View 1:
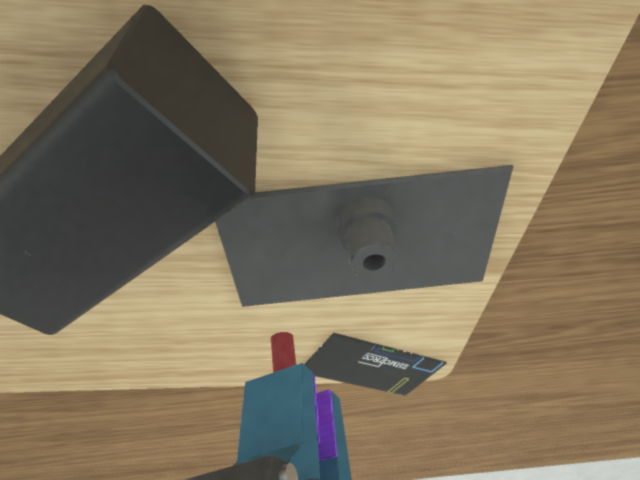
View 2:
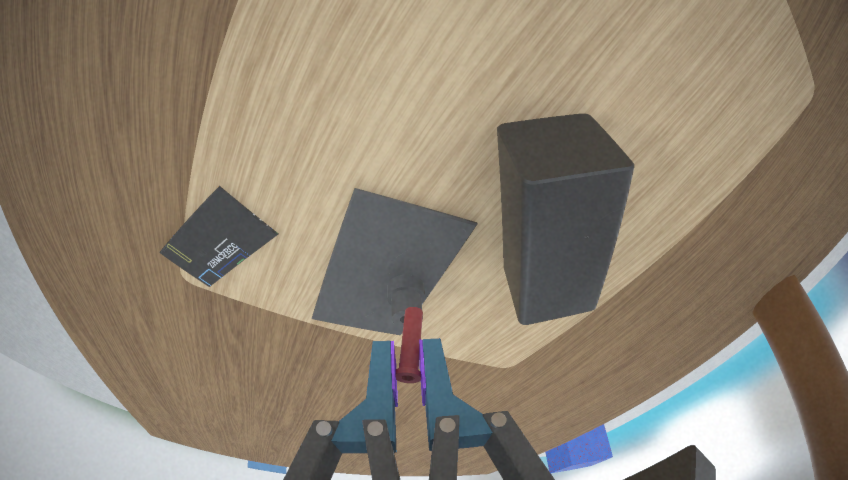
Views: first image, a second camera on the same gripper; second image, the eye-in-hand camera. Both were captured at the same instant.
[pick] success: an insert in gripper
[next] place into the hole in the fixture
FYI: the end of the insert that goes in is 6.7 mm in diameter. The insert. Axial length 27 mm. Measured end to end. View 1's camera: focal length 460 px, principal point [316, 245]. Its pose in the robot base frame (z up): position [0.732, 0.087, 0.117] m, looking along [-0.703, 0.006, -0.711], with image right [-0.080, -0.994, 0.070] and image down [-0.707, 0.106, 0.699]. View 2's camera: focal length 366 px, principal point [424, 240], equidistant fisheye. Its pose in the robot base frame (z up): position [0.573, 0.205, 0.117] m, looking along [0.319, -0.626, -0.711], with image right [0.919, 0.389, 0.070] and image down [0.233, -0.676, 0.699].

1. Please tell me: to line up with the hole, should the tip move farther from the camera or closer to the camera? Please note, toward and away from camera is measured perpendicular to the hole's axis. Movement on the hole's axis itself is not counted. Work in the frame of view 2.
farther
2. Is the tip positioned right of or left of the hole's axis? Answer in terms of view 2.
right
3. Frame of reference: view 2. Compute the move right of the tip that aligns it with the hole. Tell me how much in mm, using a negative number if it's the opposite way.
-3.0
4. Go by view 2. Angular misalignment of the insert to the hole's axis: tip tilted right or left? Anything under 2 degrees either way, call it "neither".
right
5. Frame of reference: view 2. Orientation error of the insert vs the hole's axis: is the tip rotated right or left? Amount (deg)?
8 degrees right
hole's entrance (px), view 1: [374, 262]
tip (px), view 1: [281, 337]
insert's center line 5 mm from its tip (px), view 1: [283, 353]
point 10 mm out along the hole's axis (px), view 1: [379, 287]
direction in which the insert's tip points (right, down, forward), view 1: [-0.13, -0.77, 0.62]
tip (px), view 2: [414, 312]
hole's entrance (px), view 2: [407, 319]
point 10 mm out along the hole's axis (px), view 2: [408, 337]
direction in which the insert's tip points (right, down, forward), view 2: [0.06, -0.70, 0.71]
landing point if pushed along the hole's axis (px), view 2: [411, 277]
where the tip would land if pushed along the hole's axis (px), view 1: [281, 292]
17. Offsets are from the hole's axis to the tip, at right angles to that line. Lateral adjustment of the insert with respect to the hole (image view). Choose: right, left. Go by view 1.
Right
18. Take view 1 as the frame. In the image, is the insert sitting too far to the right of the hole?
No
